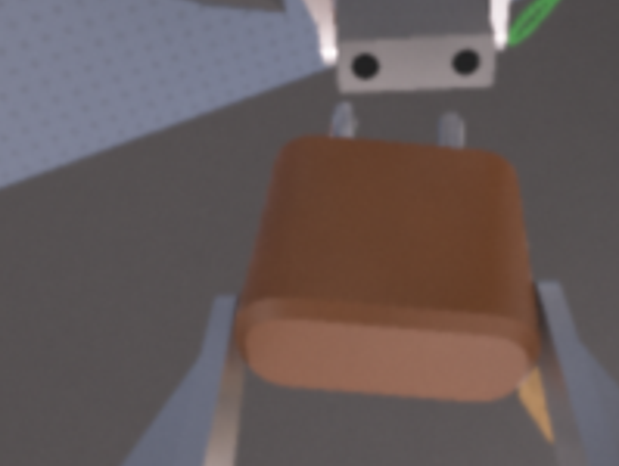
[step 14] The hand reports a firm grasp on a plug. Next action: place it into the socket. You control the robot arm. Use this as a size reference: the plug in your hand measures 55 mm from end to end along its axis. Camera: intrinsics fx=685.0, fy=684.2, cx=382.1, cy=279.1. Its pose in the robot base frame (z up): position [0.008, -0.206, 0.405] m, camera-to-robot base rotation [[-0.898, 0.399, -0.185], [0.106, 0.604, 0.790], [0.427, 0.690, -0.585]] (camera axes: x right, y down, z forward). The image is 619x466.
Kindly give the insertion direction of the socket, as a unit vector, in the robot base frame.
[-0.39, 0.11, -0.91]
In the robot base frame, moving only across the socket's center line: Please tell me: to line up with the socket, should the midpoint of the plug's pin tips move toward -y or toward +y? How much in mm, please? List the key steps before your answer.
Move to the right ≈ 4.1 mm, along [-0.92, 0.00, 0.39]
Move further from the camera ≈ -3.7 mm, along [0.04, 0.99, 0.10]
y: 4.1 × 0.0 + -3.7 × 0.99 = -3.7 mm
Answer: 3.7 mm -y
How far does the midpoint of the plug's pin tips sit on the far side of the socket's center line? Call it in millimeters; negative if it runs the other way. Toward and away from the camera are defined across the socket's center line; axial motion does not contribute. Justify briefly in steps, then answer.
Tip at [398, 116], socket at [415, 64]
Gap along the axis ≈ 11.1 mm
Pushed straight in, it lands at [396, 84]
Its miss has a component of 17.6 px further from the camera
Scale that way ≈ 4.75 px/mm
Offset = 17.6 / 4.75 = 3.7 mm
Answer: 3.7
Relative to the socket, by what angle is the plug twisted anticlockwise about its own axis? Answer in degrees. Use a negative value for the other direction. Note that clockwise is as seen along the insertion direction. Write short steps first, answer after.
Across its tip, its midline runs from [334, 110] to [462, 122]
Matched to the socket, that would run from [335, 116] to [462, 116]
So it's rolled about 7° clockwise
Answer: -7
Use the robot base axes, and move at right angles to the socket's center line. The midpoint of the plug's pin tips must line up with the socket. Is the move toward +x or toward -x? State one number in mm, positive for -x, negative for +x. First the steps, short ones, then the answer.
Move to the right ≈ 4.1 mm, along [-0.92, 0.00, 0.39]
Move further from the camera ≈ -3.7 mm, along [0.04, 0.99, 0.10]
x: 4.1 × -0.92 + -3.7 × 0.04 = -3.9 mm
Answer: 3.9
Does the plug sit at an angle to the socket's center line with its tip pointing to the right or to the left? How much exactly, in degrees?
4 degrees right
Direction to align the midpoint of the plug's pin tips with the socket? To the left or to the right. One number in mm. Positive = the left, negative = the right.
-4.1
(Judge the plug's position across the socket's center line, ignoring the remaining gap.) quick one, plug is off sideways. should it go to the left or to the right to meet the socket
to the right
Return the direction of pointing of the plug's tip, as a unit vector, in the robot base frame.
[-0.46, 0.10, -0.88]
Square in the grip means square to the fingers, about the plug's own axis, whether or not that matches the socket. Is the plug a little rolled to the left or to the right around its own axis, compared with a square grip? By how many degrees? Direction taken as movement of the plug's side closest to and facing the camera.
6 degrees right
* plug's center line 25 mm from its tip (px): [393, 207]
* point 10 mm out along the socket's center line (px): [419, 92]
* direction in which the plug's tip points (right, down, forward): [0.05, -0.73, 0.68]
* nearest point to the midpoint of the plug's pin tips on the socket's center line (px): [419, 96]
